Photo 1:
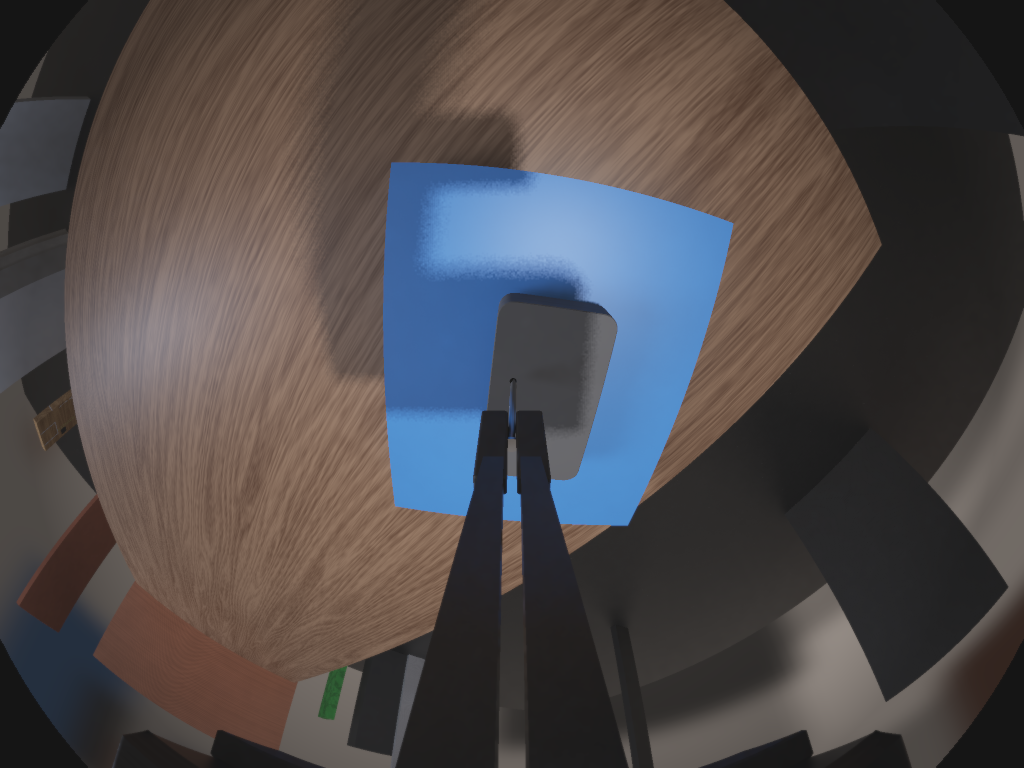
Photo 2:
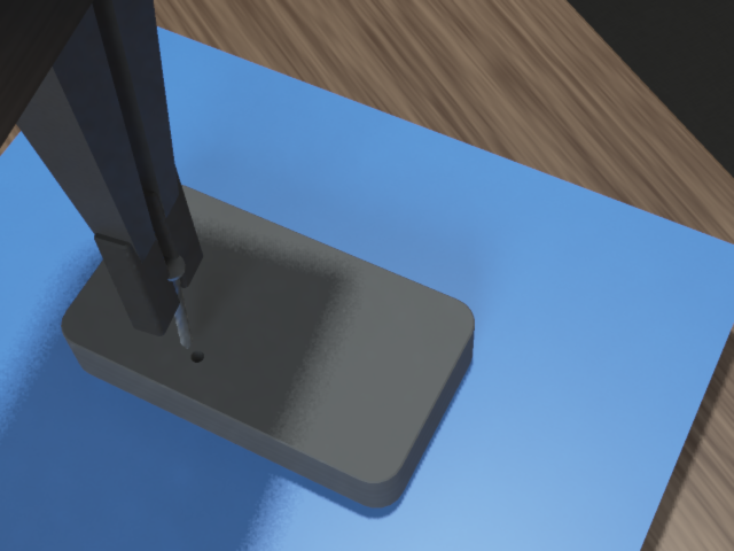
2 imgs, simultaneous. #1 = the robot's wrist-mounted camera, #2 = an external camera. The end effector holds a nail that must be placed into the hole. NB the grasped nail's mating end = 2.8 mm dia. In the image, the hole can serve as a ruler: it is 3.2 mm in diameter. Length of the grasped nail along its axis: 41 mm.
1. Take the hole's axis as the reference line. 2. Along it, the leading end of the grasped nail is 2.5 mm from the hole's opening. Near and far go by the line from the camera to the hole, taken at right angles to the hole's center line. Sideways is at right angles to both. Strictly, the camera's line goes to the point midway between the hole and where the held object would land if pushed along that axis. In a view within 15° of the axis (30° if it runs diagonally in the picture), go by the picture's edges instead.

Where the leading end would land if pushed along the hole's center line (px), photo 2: (189, 353)
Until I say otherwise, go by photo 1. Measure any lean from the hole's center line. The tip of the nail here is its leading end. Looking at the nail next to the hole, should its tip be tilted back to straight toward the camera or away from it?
Its tip should be tilted back away from the camera.
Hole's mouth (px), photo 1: (513, 381)
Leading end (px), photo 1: (513, 379)
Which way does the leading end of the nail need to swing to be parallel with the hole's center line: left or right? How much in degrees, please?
1° left
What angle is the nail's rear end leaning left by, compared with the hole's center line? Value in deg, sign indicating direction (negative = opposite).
+1
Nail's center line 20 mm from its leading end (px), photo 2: (179, 311)
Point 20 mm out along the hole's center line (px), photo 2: (182, 315)
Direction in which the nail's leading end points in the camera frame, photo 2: [-0.04, 0.46, 0.89]
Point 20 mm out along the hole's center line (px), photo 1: (513, 404)
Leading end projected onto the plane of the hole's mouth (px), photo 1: (513, 377)
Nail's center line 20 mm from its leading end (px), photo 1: (512, 407)
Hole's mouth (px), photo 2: (197, 356)
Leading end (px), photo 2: (188, 348)
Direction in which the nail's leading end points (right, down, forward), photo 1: [0.02, -0.55, 0.84]
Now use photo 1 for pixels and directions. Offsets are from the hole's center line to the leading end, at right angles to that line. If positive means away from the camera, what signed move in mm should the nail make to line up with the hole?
+2.1 mm
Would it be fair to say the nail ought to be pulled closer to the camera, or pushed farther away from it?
pushed
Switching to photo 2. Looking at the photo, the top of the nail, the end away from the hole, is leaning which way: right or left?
right
